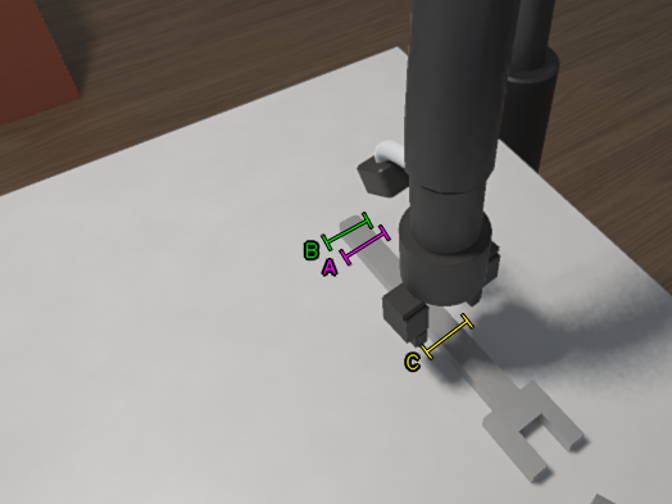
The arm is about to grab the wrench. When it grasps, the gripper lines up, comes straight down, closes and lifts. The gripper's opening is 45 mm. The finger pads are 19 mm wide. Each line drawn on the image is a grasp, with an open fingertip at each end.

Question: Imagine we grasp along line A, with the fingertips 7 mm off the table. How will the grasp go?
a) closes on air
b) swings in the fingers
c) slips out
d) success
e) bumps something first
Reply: b
